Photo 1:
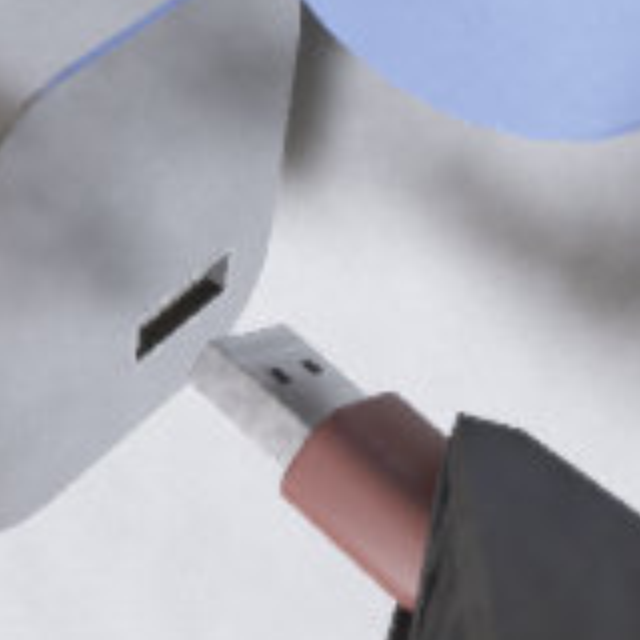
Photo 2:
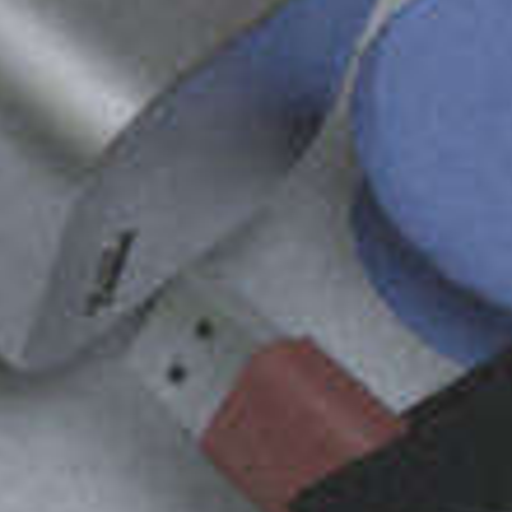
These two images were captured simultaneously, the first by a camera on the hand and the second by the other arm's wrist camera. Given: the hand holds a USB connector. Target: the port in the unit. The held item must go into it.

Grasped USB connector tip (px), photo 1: (236, 349)
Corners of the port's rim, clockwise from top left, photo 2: (105, 247), (140, 221), (112, 297), (78, 323)
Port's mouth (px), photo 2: (108, 272)
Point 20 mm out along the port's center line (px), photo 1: (369, 422)
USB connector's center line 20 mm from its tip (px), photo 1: (406, 502)
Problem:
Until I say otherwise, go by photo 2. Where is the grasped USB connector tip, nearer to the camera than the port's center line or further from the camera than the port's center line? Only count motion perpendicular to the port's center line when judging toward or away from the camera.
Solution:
Nearer
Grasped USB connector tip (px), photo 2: (163, 311)
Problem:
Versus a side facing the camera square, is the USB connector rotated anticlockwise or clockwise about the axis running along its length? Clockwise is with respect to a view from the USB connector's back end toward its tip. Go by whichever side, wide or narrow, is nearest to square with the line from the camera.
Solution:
Anticlockwise
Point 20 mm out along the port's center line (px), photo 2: (269, 409)
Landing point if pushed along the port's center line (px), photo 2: (110, 267)
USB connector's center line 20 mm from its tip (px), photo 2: (314, 450)
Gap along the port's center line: 6.6 mm
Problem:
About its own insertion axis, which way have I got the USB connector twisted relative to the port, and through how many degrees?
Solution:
Clockwise, through 28 degrees.
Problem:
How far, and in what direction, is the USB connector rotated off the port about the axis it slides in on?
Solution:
28 degrees clockwise
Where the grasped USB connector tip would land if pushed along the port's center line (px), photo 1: (176, 312)
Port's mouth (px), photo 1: (183, 306)
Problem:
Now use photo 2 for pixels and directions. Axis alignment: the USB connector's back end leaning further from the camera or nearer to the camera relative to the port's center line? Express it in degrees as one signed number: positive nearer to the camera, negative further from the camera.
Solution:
9
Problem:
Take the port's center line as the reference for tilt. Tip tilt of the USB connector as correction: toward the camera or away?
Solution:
As correction, the tip should be tilted 9° toward the camera.
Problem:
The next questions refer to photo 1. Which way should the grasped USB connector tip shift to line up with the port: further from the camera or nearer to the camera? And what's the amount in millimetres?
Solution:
Further, 0.6 mm
